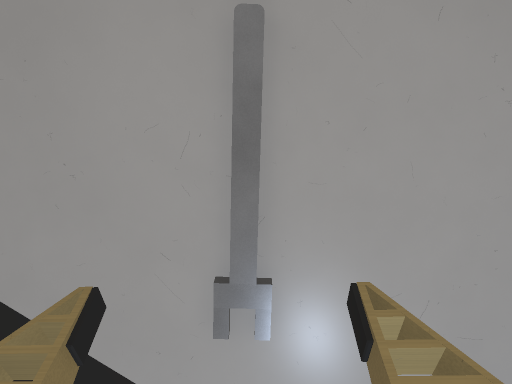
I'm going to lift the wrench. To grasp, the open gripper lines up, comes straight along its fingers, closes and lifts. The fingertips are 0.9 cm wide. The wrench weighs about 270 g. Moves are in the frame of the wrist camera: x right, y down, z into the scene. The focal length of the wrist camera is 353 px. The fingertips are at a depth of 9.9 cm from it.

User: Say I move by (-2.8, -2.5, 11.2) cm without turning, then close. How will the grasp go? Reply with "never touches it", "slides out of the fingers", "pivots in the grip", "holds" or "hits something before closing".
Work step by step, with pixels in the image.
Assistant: Open fingertips: (136, 199) and (251, 197)
Their height above the table: 0.5 cm
Way in: a finger hits the wrench at (258, 211).
Answer: hits something before closing

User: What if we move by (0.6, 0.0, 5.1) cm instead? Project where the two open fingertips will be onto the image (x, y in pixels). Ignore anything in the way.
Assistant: (168, 260) and (330, 258)

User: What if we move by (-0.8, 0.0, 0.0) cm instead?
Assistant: (73, 296) and (318, 292)

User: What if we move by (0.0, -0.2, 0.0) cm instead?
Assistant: (103, 288) and (348, 284)

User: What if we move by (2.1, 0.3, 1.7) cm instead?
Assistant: (190, 288) and (399, 285)

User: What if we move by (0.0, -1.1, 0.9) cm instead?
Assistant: (116, 250) and (340, 246)

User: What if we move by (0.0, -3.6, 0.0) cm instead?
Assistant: (103, 168) and (348, 164)
